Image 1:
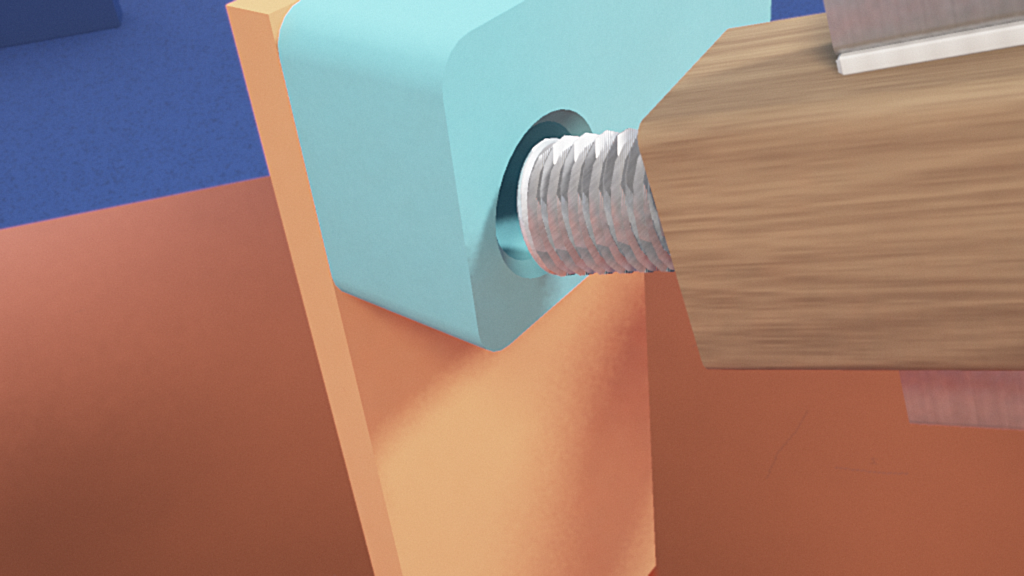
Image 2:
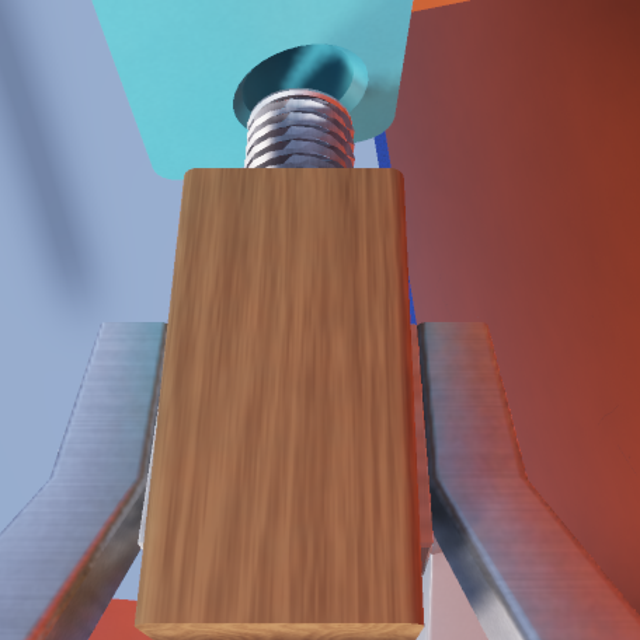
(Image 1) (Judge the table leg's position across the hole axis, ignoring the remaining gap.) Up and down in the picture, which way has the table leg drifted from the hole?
Down
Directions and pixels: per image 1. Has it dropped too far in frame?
Yes
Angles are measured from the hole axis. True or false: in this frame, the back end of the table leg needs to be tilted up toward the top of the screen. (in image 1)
False
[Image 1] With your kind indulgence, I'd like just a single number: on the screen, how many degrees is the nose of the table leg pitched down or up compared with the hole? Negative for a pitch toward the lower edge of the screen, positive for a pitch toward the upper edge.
-18°
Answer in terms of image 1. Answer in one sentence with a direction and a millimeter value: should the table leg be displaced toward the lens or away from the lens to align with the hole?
It should be displaced 3.1 mm away from the lens.
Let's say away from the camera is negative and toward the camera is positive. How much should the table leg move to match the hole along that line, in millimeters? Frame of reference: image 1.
-3.1 mm
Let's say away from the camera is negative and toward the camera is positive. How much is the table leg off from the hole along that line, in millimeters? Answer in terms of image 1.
+3.1 mm
